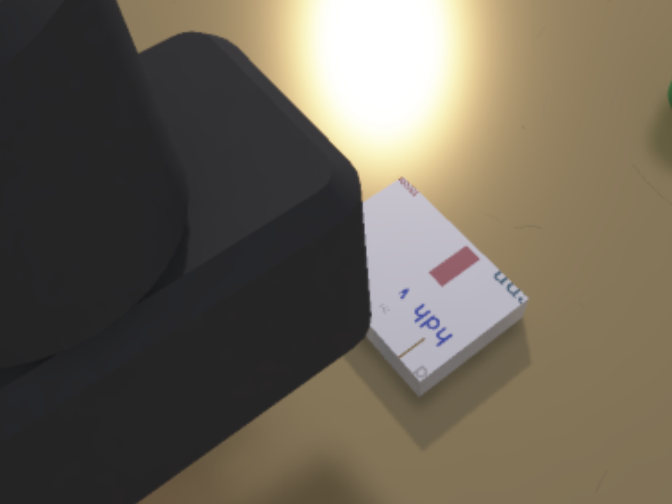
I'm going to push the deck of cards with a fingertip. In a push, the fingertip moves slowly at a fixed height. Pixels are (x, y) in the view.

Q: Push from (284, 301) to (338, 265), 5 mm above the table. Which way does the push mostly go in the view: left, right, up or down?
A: right

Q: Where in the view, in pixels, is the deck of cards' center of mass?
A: (410, 280)

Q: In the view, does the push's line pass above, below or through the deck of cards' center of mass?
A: Above it

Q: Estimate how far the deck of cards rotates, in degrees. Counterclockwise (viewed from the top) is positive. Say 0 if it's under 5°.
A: -18
